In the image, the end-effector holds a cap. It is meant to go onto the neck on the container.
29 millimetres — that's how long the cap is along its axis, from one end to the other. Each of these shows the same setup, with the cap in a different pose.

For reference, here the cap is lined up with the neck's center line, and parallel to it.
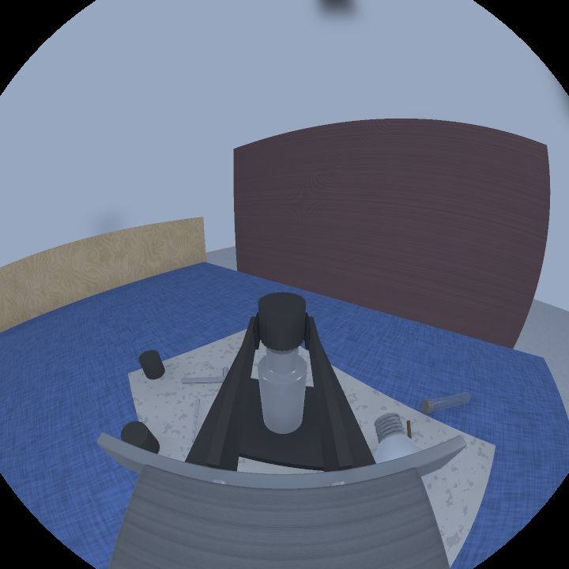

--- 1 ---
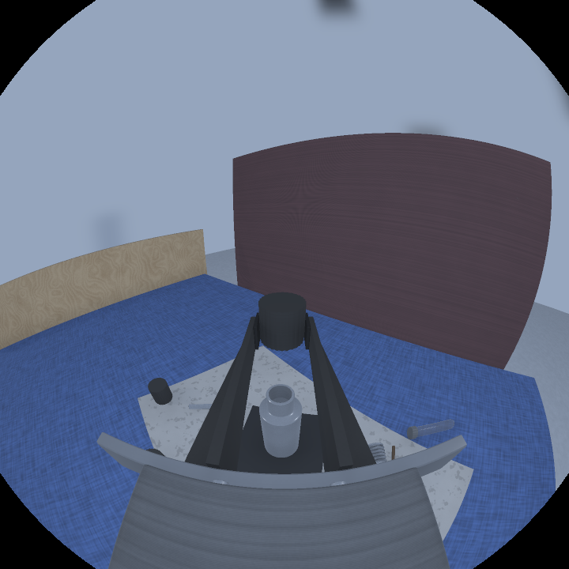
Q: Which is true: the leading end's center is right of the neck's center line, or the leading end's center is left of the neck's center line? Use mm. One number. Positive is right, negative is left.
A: 2

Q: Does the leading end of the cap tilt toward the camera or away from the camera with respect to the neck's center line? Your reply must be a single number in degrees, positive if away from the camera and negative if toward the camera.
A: 0

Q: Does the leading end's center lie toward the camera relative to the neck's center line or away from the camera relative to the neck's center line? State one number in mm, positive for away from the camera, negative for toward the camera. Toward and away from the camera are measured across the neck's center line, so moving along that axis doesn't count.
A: 6

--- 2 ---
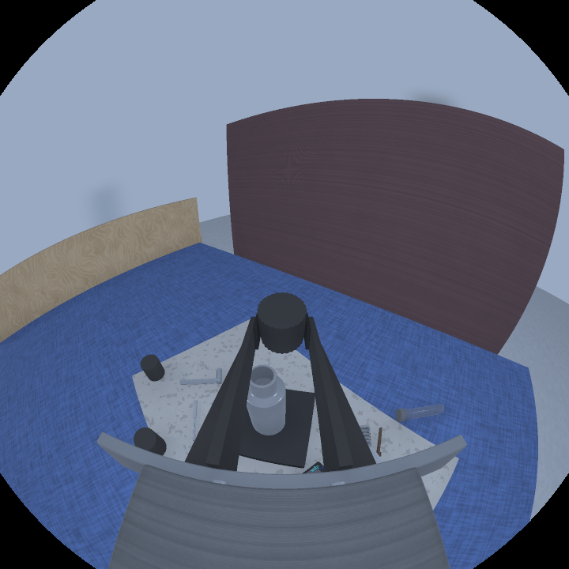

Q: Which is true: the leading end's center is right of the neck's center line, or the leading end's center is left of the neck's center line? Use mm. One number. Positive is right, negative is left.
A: 18

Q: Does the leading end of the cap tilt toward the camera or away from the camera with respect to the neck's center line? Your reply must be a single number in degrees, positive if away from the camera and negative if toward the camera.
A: 11

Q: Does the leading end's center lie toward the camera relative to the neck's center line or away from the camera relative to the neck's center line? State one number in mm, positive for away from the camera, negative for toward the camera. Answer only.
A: 8
